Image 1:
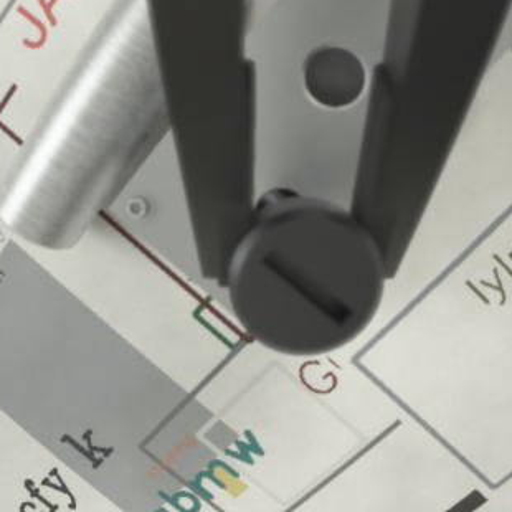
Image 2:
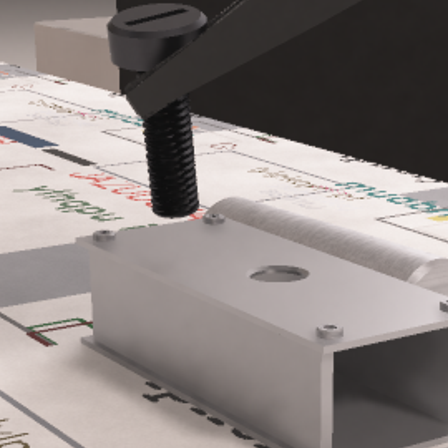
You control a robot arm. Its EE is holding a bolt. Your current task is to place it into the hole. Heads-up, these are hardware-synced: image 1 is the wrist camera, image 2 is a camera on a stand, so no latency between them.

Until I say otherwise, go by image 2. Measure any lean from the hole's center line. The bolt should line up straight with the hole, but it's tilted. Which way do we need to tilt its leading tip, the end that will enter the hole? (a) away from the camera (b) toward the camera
b
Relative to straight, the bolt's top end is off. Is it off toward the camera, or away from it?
toward
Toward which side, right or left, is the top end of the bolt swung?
left
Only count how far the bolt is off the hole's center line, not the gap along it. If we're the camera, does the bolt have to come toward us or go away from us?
toward us
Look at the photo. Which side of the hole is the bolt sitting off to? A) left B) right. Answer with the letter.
A
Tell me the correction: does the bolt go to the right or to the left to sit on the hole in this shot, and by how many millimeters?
To the right, 24.2 millimeters
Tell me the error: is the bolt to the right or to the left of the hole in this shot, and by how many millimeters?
To the left, 24.2 millimeters
